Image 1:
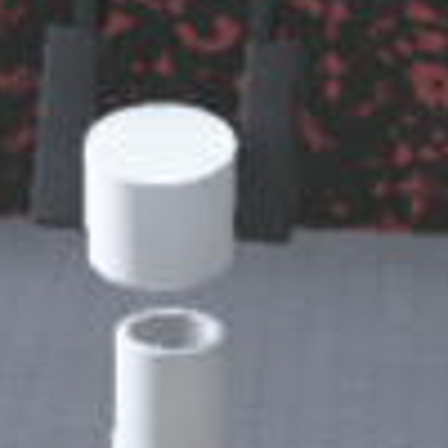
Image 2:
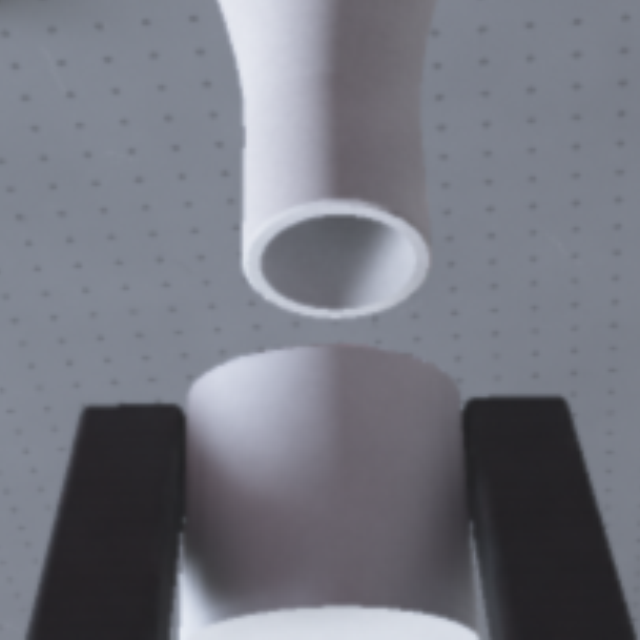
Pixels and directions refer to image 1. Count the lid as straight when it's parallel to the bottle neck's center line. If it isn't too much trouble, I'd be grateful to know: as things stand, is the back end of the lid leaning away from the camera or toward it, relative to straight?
Toward
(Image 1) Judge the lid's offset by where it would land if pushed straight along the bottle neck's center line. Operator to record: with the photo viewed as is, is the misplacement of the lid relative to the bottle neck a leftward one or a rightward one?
Leftward
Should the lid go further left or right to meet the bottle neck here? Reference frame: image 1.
right
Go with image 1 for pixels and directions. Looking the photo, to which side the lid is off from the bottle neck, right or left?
Left
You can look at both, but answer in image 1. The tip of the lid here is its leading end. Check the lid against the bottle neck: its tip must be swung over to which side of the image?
Left
